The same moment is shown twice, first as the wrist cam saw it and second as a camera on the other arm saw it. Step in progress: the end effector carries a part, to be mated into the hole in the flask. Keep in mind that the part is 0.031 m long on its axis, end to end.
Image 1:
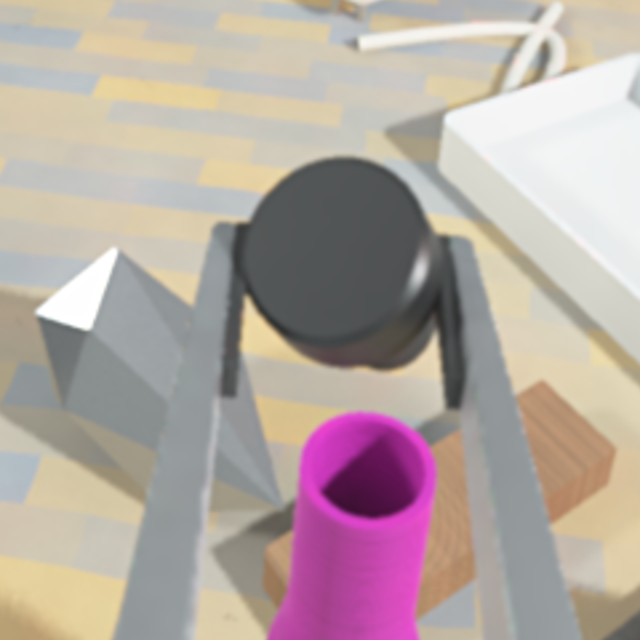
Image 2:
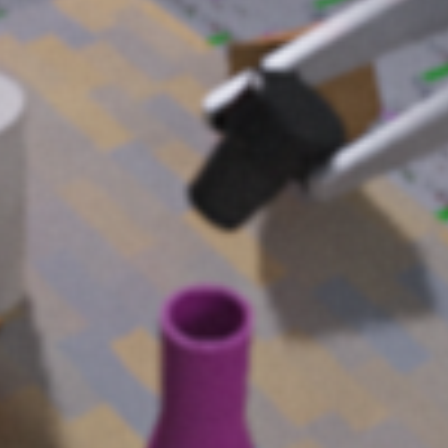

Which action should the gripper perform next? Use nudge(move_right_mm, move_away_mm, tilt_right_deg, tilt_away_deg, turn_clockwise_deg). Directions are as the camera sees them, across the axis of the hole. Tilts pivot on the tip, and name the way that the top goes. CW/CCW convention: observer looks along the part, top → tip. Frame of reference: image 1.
nudge(0.0, 0.3, 15, 31, 0)
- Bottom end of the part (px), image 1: [386, 319]
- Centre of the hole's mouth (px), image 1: [368, 467]
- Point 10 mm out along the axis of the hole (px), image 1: [374, 421]
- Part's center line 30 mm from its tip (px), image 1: [333, 247]
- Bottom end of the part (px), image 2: [213, 208]
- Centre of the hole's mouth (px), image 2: [207, 315]
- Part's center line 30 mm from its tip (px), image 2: [300, 107]
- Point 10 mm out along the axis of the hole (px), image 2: [208, 282]
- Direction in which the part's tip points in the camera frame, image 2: [-0.56, 0.59, 0.58]
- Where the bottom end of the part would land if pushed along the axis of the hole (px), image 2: [208, 314]
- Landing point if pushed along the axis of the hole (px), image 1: [367, 469]
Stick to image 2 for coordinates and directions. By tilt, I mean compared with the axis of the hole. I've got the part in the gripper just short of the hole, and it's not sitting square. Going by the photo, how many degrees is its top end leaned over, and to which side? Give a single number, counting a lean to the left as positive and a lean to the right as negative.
-33°
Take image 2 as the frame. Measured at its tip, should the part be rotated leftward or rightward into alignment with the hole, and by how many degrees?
Rightward, 33°
